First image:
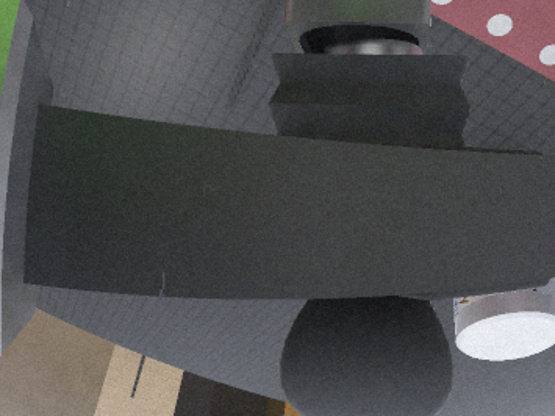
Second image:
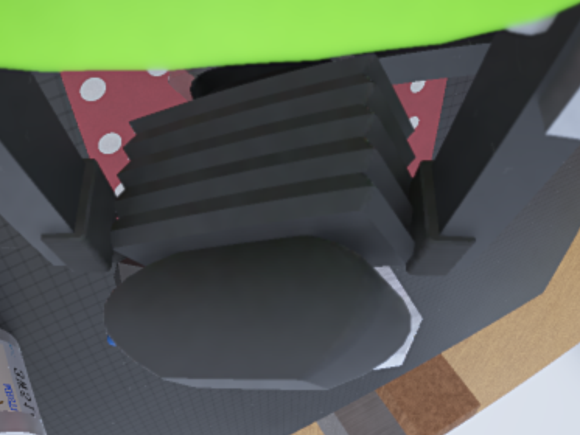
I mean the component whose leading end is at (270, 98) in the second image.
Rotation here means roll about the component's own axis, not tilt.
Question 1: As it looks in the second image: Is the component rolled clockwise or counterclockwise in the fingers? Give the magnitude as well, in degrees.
28 degrees counterclockwise

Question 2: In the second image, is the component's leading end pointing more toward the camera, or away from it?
Away
